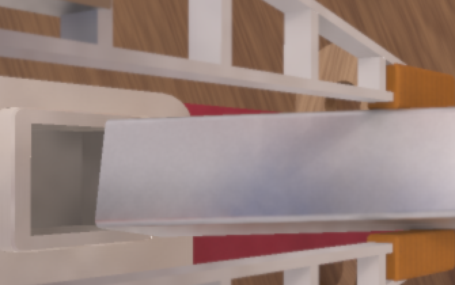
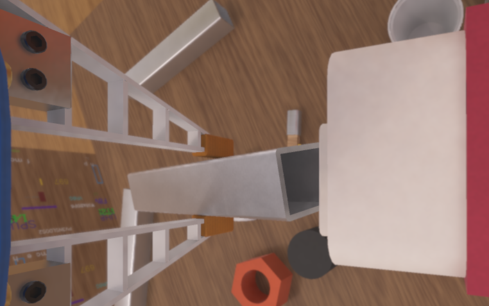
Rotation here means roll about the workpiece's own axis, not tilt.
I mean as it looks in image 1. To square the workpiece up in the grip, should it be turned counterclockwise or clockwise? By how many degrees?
counterclockwise, 10°
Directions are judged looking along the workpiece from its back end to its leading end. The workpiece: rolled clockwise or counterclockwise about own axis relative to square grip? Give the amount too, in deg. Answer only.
clockwise, 10°
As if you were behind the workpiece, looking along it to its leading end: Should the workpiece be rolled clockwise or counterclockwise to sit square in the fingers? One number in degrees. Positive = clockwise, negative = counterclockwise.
-10
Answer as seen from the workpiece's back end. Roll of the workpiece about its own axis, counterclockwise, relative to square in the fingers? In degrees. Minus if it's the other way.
-10
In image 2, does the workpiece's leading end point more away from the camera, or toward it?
toward
